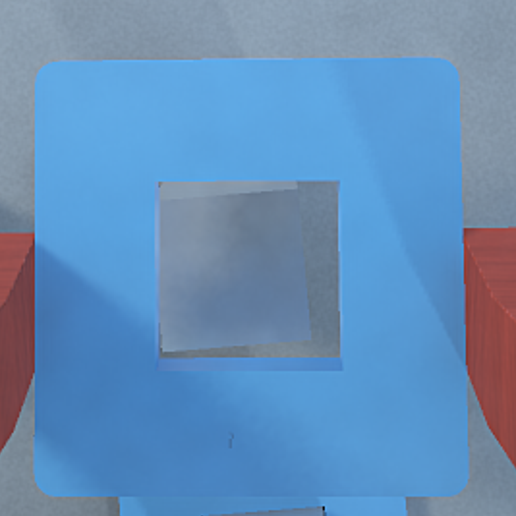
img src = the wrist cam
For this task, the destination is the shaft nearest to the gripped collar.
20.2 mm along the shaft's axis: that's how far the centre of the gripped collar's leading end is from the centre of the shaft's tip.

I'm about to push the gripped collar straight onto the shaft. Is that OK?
Not yet. Roll the gripped collar 4.5° anticlockwise, as seen from its back end. Shift the gripped collar 0.0027 m to the left and 0.0048 m toward the bottom of the picture. Then guide it straight on.
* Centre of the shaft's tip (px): (230, 270)
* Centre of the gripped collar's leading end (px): (248, 266)
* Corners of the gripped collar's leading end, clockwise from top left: (43, 60), (451, 56), (461, 478), (43, 478)
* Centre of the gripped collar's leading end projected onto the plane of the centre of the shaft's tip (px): (251, 232)
